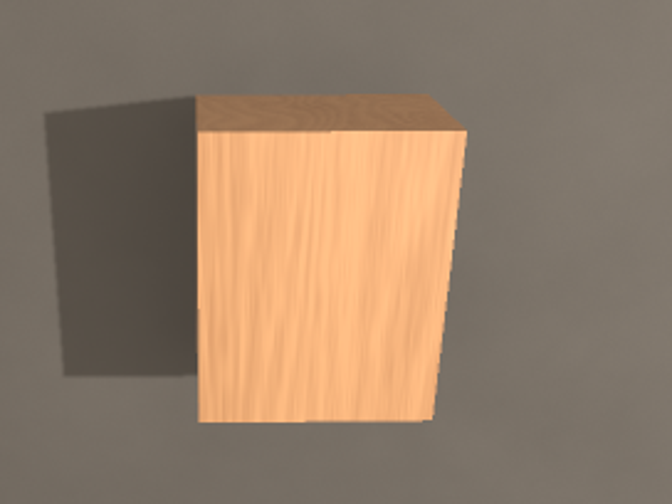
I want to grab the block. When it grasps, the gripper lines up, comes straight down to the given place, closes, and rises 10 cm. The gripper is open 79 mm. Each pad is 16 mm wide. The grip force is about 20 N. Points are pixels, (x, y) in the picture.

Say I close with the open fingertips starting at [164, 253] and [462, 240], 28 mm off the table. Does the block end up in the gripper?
Yes
